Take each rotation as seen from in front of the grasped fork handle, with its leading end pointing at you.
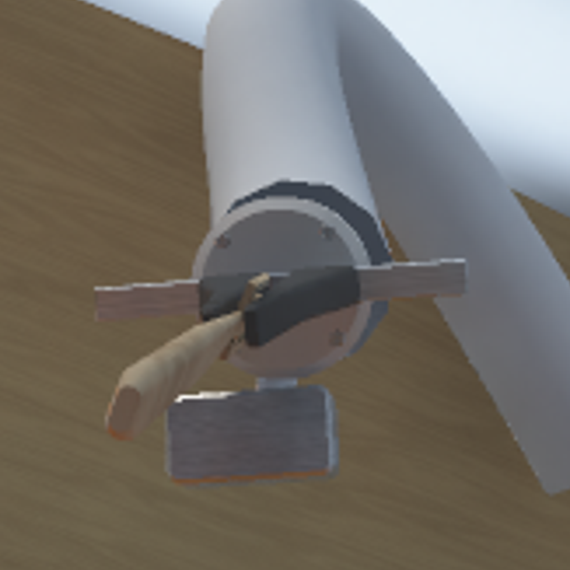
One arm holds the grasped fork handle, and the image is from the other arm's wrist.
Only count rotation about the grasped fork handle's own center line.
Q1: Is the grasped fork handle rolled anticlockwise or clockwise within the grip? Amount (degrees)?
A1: 26.7° clockwise
